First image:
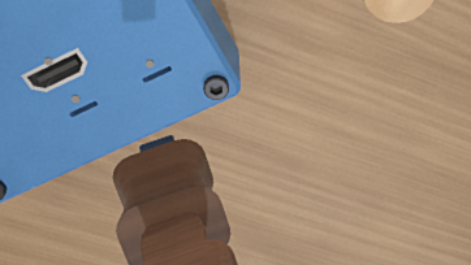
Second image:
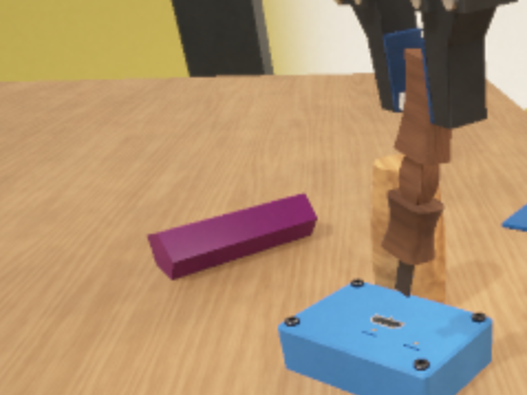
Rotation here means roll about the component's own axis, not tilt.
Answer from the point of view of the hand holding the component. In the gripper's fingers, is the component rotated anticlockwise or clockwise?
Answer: anticlockwise
